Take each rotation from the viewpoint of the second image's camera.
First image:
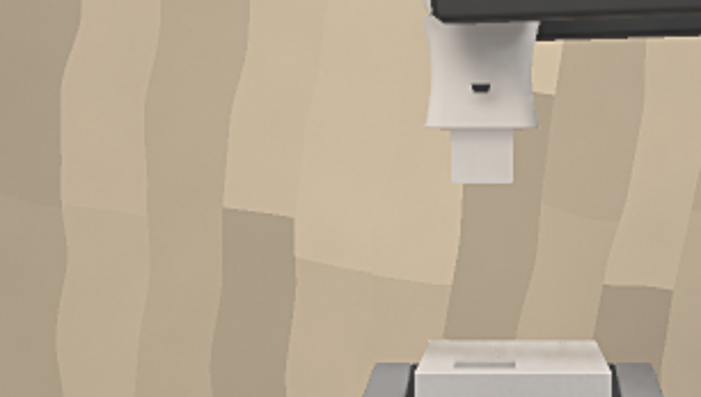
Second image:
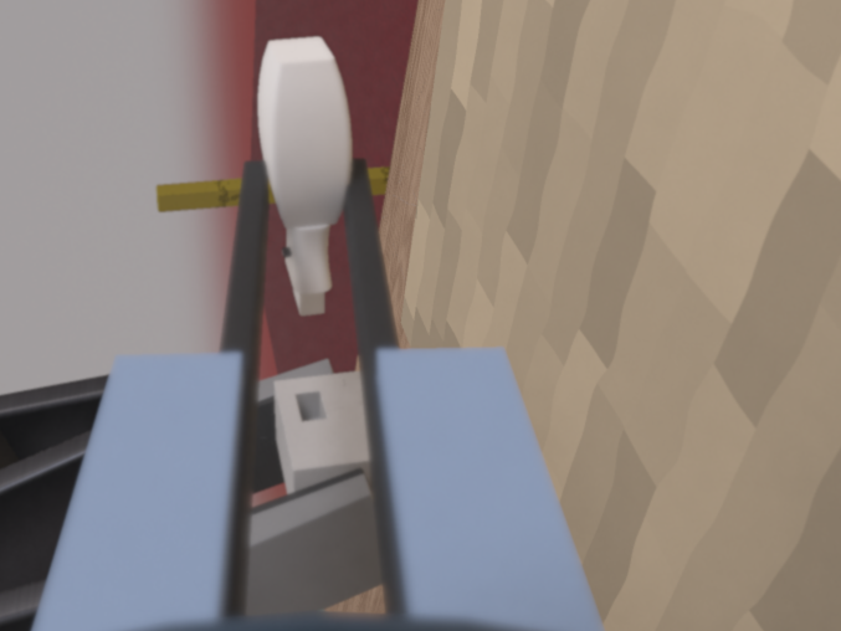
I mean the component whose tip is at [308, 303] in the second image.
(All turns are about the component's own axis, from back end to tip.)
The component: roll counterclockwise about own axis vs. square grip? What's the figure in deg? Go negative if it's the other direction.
9

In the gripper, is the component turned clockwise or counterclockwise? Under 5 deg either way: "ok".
Counterclockwise
